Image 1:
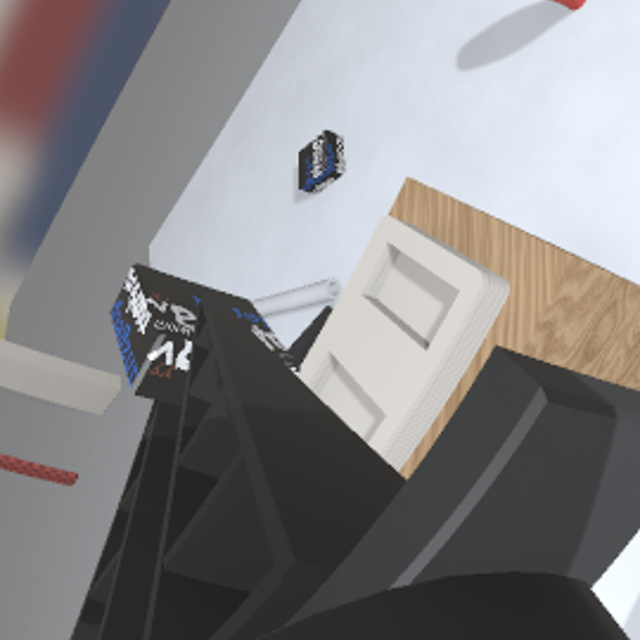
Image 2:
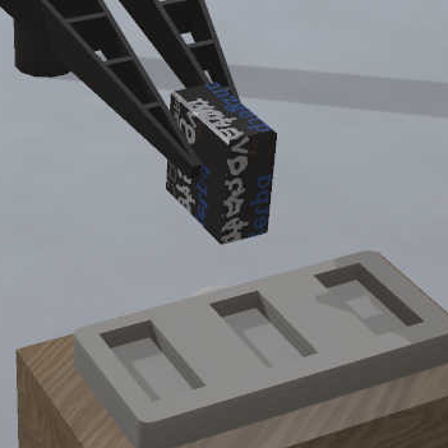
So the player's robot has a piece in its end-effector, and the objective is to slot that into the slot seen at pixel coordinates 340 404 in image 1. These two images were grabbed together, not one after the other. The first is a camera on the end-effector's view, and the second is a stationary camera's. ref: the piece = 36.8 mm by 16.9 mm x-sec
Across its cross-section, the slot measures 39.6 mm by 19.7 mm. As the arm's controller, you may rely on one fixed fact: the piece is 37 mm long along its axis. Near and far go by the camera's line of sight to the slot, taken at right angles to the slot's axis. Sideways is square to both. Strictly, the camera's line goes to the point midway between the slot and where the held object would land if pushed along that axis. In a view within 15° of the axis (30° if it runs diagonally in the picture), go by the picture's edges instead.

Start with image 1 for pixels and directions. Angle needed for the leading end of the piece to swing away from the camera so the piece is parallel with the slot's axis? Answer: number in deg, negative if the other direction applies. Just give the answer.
0
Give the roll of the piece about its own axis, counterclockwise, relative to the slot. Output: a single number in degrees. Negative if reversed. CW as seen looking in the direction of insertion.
0
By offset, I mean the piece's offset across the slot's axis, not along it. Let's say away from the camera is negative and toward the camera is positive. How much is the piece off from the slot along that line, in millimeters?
+17 mm
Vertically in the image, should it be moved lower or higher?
Lower
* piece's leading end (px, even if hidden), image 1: [260, 358]
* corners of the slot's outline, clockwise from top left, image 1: [328, 349], [386, 415], [352, 465], [301, 394]
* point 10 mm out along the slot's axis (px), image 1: [316, 400]
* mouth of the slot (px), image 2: [262, 327]
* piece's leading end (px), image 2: [215, 212]
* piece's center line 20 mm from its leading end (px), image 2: [219, 159]
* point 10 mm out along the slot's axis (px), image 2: [264, 303]
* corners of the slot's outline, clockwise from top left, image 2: [208, 303], [257, 290], [318, 352], [267, 367]
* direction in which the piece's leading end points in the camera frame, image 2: [0.00, 0.81, 0.58]
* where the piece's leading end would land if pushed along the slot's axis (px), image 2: [207, 322]
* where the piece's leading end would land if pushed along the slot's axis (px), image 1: [380, 383]
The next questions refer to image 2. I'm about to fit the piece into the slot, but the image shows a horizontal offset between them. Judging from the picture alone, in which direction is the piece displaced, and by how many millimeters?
Left, 19 mm.
